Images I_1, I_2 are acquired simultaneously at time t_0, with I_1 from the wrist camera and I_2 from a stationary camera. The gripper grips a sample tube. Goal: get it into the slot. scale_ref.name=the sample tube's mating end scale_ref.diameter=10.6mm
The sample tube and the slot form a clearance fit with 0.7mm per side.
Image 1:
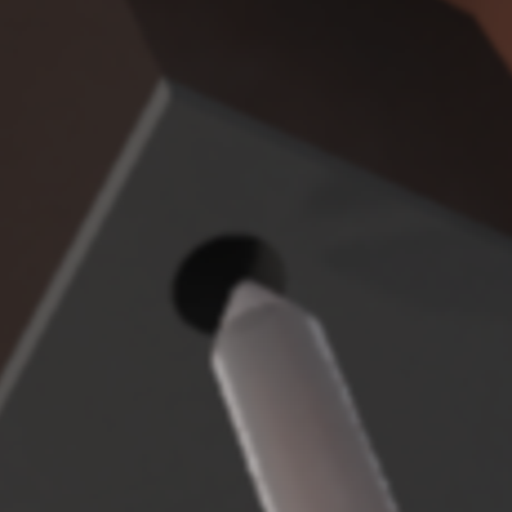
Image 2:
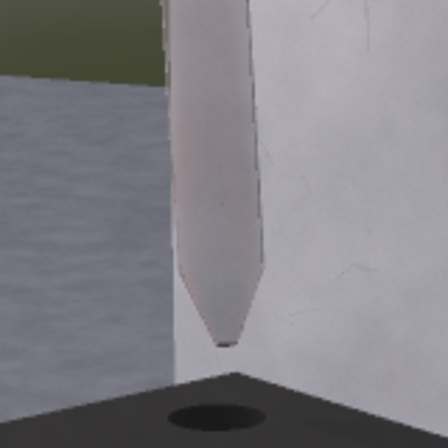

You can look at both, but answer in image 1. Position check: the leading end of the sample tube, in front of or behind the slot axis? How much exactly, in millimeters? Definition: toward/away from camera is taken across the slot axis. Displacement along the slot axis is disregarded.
4 mm in front

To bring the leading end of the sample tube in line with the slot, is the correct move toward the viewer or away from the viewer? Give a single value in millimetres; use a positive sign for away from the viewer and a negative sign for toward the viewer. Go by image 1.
4

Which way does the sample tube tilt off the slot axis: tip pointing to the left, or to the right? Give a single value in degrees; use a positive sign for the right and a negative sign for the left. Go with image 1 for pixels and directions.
3

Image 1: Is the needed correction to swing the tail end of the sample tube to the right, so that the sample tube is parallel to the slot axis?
Yes

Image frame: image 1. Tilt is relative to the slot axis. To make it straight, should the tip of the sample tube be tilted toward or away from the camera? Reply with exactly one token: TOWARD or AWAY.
TOWARD

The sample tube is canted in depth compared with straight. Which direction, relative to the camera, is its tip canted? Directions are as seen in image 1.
Away from the camera
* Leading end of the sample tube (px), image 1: (247, 294)
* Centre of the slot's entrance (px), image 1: (229, 286)
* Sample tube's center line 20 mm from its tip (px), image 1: (295, 417)
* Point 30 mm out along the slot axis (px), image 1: (316, 470)
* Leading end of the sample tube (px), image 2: (226, 344)
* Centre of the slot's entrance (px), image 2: (216, 417)
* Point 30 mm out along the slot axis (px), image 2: (214, 177)
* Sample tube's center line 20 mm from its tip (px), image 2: (216, 184)
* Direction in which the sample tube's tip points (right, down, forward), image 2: [0.07, 0.99, 0.16]
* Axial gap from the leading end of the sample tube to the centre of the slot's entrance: 8 mm
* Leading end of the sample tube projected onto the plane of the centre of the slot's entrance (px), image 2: (226, 407)
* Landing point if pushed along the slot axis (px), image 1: (225, 248)

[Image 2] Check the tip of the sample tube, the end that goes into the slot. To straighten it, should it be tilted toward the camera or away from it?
Away from it

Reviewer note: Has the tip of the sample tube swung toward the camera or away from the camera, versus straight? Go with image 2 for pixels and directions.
The tip has swung 2° toward the camera.
